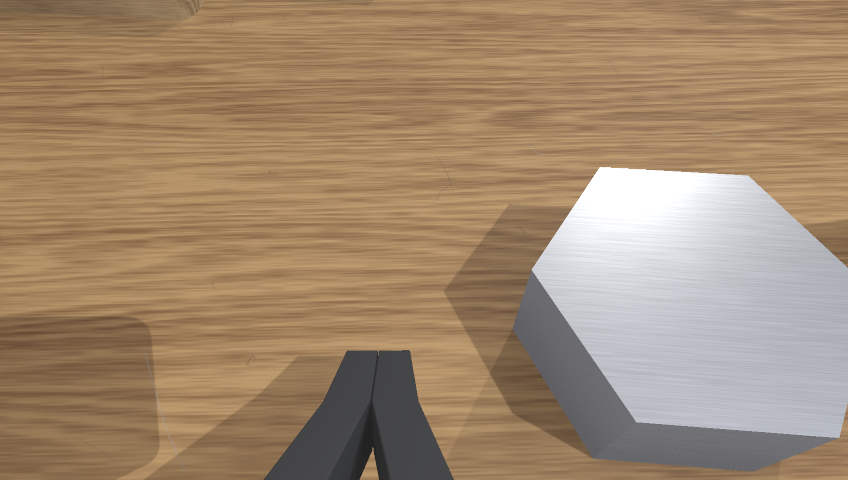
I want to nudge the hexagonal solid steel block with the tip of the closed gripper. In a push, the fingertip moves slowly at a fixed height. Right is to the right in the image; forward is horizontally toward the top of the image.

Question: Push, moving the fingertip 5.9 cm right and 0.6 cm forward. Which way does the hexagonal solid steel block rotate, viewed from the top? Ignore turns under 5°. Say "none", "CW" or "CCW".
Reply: CCW

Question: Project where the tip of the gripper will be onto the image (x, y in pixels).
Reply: (635, 346)

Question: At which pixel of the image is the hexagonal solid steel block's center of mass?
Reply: (673, 312)
